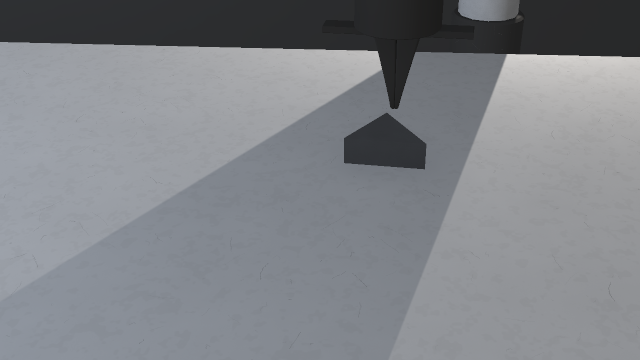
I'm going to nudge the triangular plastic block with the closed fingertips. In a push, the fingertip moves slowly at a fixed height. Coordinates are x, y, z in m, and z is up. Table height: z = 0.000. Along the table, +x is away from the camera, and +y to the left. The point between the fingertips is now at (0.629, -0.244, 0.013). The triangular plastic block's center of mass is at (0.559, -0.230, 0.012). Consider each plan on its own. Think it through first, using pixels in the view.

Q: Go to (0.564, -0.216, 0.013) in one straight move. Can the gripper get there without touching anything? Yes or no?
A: Path of the gripper's tip: (394, 107) to (368, 139)
Height above the table: 0.013 m to 0.013 m
After 0.031 m, a finger hits the triangular plastic block at (386, 112).
Answer: No

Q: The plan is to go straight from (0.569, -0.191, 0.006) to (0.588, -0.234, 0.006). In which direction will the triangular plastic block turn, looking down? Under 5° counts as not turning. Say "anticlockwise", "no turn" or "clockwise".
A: Center of mass: (385, 143)
Path: (338, 144) to (386, 134)
Looking along the push, its line passes 0.025 m left of the center of mass.
Pushing on the left turns it clockwise.
Answer: clockwise

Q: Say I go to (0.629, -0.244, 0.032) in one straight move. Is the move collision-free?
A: Path of the gripper's tip: (394, 107) to (395, 89)
Height above the table: 0.013 m to 0.032 m
Nothing is in the way.
Answer: Yes

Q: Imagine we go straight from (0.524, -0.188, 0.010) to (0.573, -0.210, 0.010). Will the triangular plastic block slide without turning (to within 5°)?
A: Center of mass: (385, 143)
Path: (336, 166) to (360, 138)
Looking along the push, its line passes 0.024 m left of the center of mass.
Pushing on the left turns it clockwise.
Answer: No

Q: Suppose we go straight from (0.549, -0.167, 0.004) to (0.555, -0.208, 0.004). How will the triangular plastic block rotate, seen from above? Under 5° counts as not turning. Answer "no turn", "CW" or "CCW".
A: Center of mass: (385, 143)
Path: (310, 157) to (358, 153)
The line of the push goes through the center of mass.
The fingertip meets that side 47° from head-on, so it slides along it, and the force ends up right of the center of mass.
That turns it counterclockwise.
Answer: CCW
